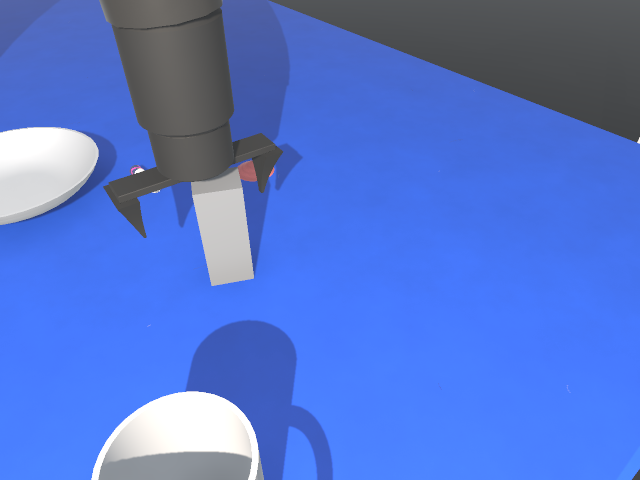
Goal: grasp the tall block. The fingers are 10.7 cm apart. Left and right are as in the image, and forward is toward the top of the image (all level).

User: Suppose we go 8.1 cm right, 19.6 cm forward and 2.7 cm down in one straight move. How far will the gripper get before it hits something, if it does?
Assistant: All the way
